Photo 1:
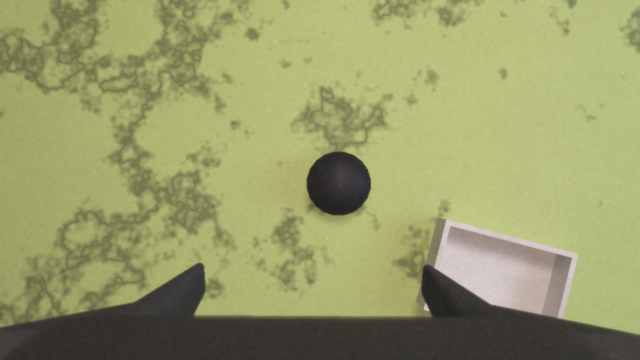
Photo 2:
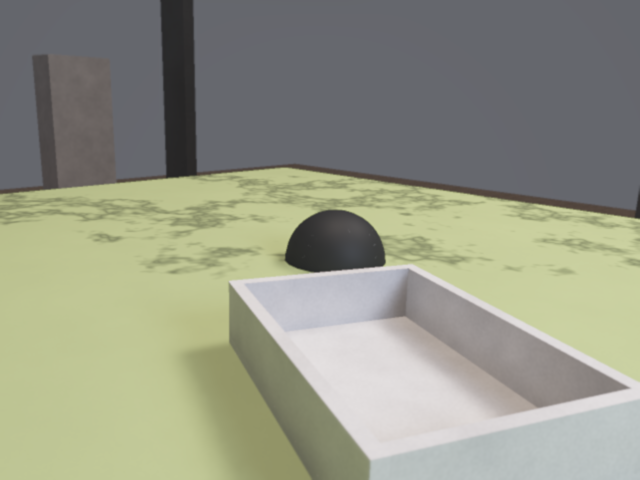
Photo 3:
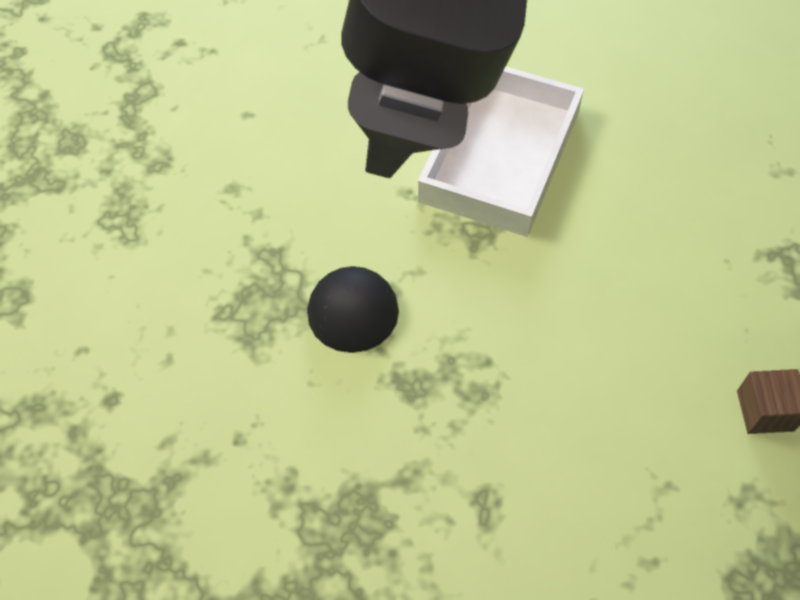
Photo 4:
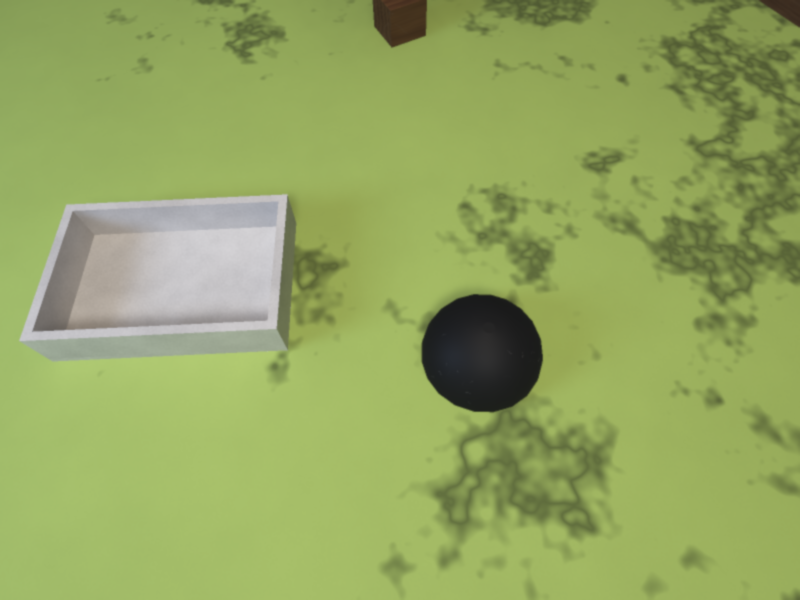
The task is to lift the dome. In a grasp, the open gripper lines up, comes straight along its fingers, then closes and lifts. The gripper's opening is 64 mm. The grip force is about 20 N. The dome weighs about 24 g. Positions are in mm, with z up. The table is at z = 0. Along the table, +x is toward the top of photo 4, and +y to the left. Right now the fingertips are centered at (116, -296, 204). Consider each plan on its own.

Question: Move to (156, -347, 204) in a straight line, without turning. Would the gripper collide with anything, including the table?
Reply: No

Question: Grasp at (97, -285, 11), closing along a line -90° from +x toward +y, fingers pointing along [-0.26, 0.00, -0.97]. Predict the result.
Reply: It slips out of the fingers as they lift.

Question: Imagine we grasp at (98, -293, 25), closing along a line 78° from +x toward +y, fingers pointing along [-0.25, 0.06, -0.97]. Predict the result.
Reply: The fingers miss it, and close on air.
